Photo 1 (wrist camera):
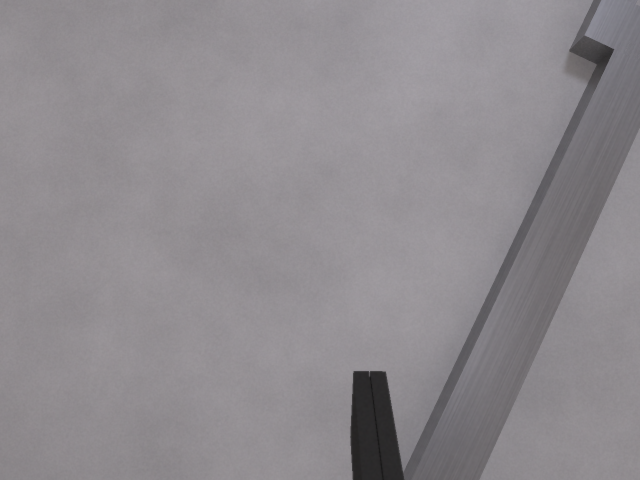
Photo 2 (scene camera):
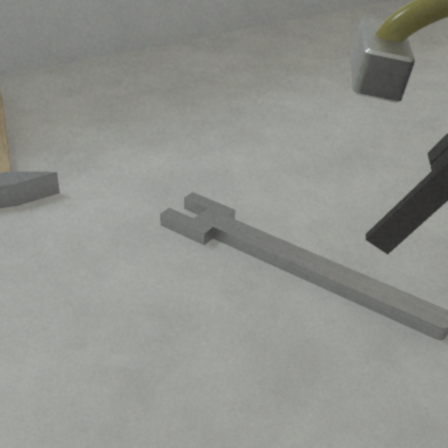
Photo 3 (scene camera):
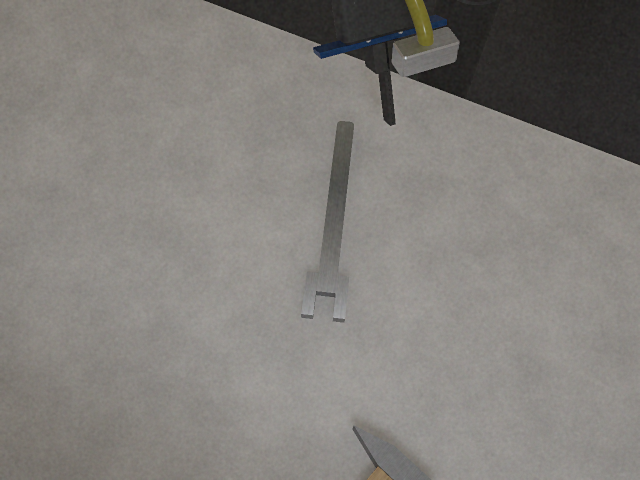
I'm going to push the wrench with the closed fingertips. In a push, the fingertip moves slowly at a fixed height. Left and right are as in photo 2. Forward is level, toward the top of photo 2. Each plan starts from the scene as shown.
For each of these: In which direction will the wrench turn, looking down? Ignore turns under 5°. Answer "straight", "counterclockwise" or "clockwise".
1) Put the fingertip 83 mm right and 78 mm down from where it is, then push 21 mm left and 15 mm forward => straight
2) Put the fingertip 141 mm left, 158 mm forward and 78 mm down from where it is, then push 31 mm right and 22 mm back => straight
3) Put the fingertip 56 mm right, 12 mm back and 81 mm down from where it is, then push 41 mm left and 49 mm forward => straight
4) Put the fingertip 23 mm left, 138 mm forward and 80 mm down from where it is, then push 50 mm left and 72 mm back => counterclockwise
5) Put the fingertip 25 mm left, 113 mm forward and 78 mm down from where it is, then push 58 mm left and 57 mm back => counterclockwise
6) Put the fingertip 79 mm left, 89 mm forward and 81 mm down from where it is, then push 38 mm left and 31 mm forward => straight
